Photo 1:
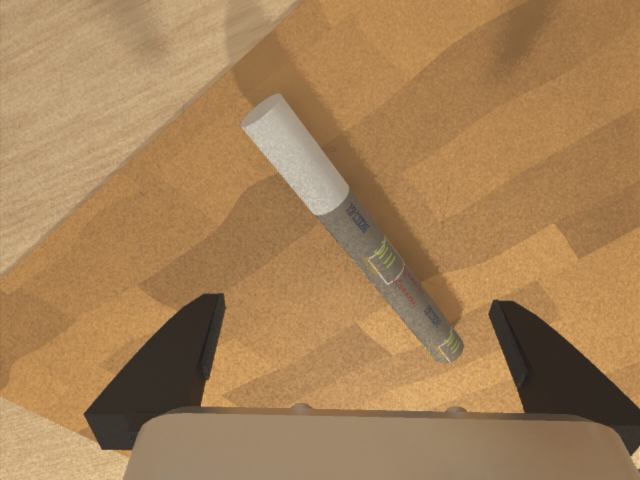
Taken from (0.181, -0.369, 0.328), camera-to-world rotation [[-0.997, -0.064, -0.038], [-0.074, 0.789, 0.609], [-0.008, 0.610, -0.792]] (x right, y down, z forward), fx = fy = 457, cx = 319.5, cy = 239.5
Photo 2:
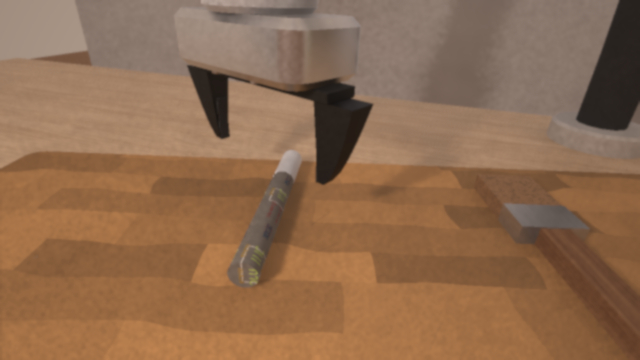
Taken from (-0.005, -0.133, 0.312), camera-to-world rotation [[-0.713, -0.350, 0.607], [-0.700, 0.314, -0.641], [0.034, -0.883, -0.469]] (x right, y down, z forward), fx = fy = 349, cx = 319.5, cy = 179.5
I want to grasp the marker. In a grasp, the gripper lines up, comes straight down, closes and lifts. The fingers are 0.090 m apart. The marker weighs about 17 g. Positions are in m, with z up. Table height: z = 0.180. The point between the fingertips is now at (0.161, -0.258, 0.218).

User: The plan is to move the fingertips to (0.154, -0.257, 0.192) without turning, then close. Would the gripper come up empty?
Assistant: Yes

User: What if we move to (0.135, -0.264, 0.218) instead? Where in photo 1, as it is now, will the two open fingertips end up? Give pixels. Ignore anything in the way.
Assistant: (303, 293) and (572, 299)

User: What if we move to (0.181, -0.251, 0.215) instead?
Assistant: (171, 305) and (428, 311)

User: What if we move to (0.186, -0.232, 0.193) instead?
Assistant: (177, 299) and (394, 304)

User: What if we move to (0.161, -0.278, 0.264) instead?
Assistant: (186, 381) and (572, 389)

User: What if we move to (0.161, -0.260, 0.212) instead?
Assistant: (227, 284) and (486, 290)

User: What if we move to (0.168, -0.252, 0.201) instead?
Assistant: (215, 279) and (454, 285)

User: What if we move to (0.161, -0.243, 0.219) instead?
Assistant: (226, 332) and (478, 337)
